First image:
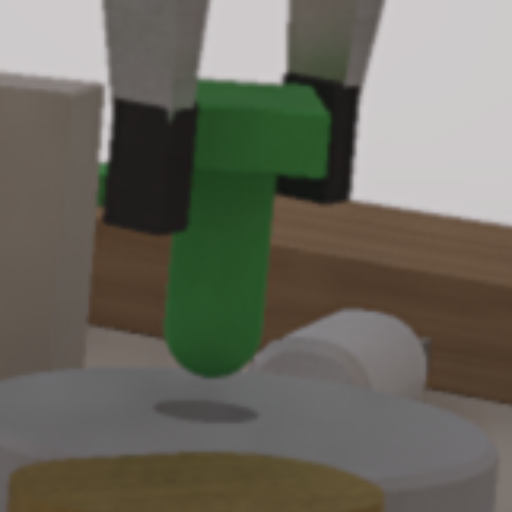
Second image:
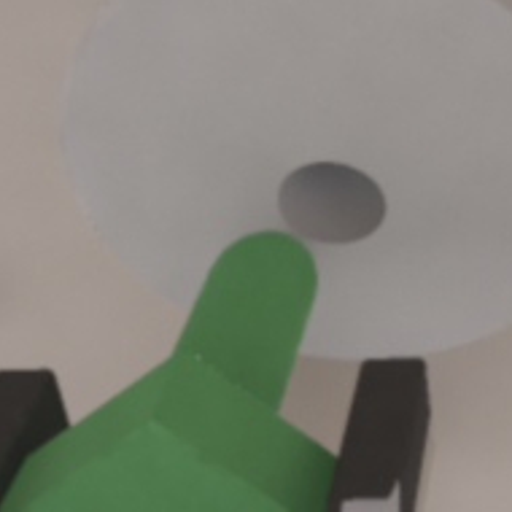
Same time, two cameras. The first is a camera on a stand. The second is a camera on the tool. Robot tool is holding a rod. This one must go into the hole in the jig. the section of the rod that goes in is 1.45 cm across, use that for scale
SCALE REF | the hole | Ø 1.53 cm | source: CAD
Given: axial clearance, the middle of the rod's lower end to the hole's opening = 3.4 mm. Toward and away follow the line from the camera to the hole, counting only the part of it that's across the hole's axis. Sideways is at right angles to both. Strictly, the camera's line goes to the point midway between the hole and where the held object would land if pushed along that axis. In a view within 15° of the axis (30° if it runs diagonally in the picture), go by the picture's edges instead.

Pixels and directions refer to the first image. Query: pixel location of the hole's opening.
(206, 411)
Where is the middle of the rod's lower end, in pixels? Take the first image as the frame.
(209, 376)
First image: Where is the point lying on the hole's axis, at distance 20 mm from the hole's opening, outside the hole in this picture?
(216, 273)
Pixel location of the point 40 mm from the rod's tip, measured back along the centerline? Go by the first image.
(232, 106)
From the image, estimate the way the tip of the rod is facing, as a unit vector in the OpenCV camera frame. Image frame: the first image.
[-0.09, 0.99, 0.06]
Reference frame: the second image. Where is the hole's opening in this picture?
(332, 203)
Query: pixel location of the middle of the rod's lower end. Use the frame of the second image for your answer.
(276, 248)
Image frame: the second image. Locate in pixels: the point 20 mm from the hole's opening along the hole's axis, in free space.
(290, 319)
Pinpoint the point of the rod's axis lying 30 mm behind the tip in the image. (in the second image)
(202, 441)
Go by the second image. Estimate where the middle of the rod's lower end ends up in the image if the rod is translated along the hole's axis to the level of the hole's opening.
(284, 230)
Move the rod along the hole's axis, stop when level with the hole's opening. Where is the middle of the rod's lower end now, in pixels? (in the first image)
(207, 399)
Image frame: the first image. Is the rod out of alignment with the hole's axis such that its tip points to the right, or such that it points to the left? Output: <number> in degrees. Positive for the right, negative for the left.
-1
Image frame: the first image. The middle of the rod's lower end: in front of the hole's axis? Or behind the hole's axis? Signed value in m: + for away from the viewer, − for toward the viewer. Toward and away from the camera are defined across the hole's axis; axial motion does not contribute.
0.009
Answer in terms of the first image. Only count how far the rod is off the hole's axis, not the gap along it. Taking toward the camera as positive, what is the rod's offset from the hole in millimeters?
-9 mm
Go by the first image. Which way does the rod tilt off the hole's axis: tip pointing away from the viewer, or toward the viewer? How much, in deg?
away, 2 degrees
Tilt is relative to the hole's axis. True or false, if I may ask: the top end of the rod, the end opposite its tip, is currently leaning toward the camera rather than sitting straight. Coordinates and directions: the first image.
True
